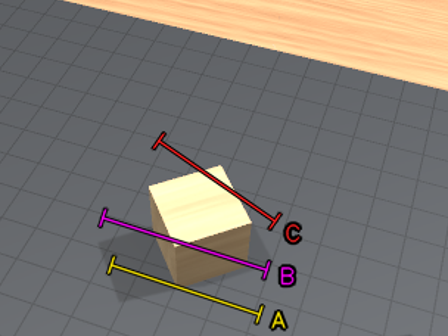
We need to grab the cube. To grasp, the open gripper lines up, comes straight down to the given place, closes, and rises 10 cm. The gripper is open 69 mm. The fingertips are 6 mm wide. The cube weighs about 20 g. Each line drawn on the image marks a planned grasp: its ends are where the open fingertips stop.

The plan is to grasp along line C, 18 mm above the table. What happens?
A finger catches its edge, and pushes it aside.
